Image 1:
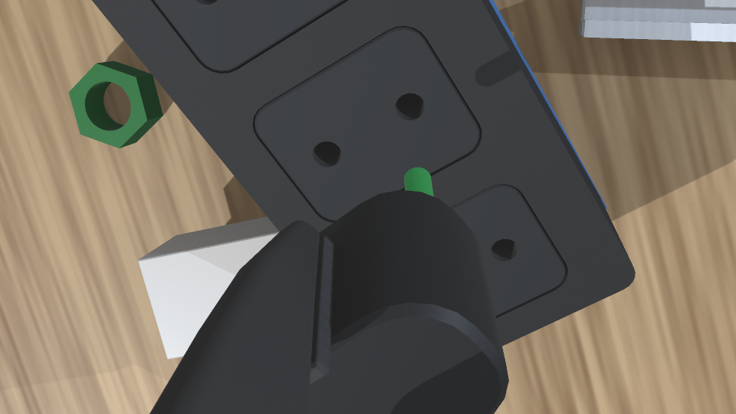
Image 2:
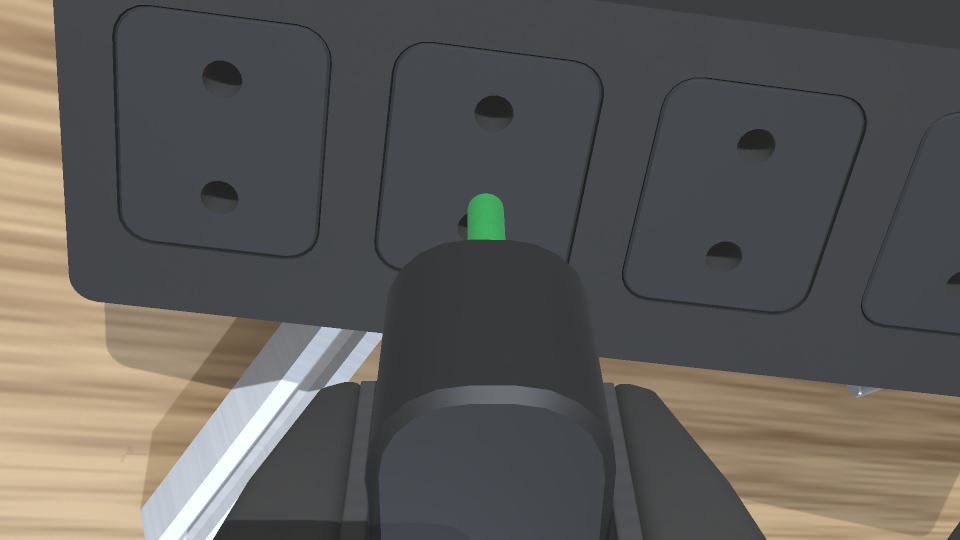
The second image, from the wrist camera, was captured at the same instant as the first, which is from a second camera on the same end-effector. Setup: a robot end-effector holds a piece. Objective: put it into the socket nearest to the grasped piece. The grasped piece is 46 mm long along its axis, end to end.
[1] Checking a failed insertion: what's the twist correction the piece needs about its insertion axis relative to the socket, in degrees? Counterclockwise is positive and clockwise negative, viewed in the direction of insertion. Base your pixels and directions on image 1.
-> -7.1°

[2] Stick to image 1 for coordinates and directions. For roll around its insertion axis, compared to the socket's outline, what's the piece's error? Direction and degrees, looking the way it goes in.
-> Counterclockwise 7.1°

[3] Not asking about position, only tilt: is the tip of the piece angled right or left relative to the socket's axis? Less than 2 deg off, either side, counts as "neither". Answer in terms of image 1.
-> neither

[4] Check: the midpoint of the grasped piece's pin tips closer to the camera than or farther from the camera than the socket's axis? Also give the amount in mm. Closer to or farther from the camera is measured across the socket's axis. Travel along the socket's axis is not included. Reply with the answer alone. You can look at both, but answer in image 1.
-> 0.3 mm farther

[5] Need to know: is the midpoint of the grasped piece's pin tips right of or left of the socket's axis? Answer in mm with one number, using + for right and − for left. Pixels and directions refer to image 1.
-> +0.3
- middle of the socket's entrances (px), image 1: (367, 130)
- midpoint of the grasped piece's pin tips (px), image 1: (371, 209)
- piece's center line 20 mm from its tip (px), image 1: (373, 281)
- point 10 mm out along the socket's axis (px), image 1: (368, 154)
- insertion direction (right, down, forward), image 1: [-0.01, -0.51, 0.86]
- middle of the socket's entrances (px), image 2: (484, 172)
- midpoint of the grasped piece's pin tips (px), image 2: (484, 274)
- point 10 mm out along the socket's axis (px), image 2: (485, 203)
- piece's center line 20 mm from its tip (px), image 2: (486, 367)
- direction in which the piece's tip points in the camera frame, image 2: [-0.01, -0.51, 0.86]
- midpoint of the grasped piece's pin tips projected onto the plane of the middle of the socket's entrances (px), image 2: (481, 172)
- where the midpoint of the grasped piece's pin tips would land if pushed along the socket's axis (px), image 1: (369, 132)
